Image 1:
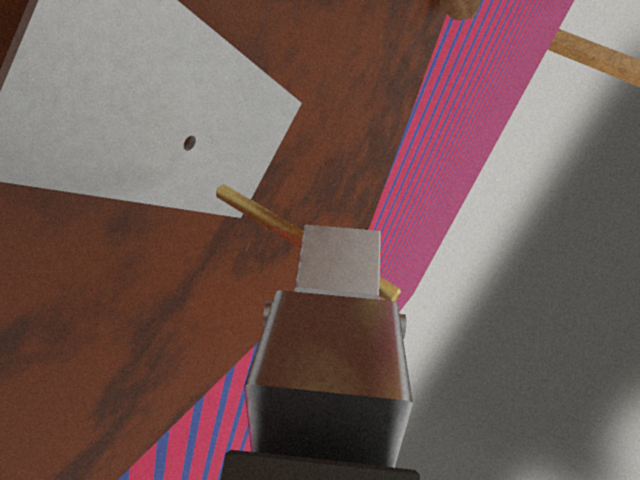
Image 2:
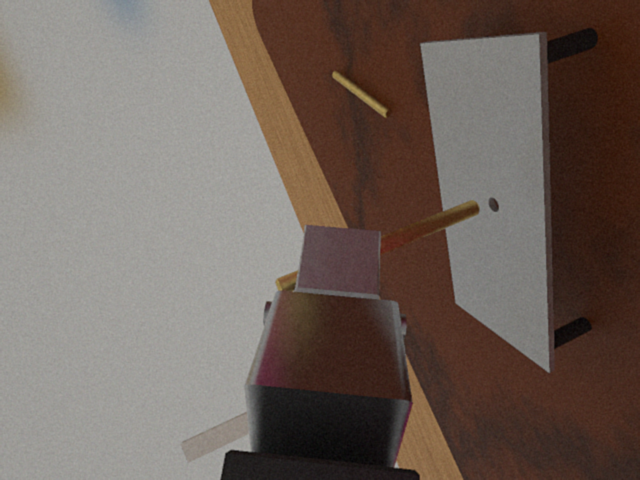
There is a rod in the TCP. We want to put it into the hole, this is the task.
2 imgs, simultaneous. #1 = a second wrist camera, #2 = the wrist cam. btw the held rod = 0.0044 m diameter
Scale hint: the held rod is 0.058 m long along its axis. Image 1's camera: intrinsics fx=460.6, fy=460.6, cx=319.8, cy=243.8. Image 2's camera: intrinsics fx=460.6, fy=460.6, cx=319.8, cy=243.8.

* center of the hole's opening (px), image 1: [189, 143]
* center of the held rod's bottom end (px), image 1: [219, 190]
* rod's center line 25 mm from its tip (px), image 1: [290, 232]
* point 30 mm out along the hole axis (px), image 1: [274, 195]
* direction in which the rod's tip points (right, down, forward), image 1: [-0.81, -0.49, 0.32]
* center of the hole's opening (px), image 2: [493, 204]
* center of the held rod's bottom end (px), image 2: [476, 206]
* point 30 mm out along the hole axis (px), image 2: [405, 241]
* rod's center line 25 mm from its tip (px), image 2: [394, 239]
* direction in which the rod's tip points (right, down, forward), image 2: [0.91, -0.36, 0.19]
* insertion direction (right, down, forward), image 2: [0.91, -0.36, 0.22]
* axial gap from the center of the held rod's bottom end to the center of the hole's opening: 11.3 mm
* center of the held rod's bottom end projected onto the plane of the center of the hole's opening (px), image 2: [510, 192]
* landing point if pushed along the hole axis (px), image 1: [190, 171]
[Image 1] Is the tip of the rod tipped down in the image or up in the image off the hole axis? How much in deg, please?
1° down
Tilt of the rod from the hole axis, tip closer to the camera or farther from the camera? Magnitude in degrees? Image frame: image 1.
1° farther
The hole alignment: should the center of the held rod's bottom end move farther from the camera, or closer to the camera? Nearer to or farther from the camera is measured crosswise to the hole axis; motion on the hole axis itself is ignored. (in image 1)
closer
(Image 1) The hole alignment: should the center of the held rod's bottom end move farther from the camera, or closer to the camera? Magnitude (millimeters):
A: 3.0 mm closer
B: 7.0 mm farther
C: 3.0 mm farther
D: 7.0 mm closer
D
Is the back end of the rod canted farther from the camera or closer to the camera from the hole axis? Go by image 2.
farther
